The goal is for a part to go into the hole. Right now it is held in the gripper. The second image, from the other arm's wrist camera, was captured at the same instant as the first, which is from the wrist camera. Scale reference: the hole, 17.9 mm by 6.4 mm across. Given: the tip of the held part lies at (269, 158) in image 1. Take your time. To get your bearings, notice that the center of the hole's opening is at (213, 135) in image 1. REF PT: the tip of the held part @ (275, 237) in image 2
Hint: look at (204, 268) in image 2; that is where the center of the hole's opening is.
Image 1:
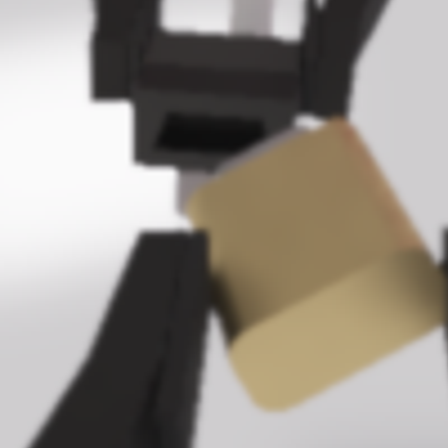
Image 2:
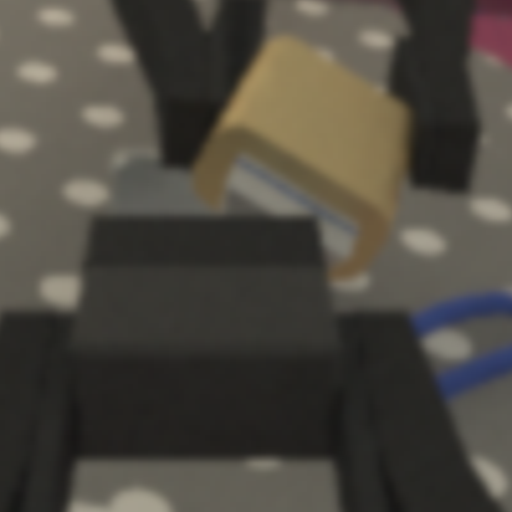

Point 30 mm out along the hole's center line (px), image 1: (194, 250)
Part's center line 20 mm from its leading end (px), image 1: (305, 241)
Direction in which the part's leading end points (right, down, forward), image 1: [-0.28, -0.38, 0.88]
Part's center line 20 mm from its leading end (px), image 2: (306, 161)
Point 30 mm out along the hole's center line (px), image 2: (204, 143)
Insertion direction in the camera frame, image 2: [0.00, 0.39, -0.92]
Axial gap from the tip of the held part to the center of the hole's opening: 13 mm
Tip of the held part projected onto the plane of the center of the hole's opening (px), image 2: (281, 298)
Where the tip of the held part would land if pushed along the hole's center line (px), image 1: (272, 115)
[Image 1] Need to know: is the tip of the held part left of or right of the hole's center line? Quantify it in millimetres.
8 mm right
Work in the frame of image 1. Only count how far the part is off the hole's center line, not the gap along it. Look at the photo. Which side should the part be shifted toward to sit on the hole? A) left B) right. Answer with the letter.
A
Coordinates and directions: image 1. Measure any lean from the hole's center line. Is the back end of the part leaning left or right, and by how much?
Right, 15°
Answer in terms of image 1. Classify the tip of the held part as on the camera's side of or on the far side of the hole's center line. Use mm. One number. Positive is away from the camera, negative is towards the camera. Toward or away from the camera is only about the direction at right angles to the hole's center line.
-4
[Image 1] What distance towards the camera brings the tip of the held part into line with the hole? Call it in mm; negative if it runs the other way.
-4
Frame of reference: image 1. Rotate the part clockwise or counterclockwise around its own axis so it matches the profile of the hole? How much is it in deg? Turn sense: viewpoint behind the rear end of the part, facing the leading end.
28° clockwise
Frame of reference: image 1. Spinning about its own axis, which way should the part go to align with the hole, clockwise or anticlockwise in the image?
It should go clockwise.
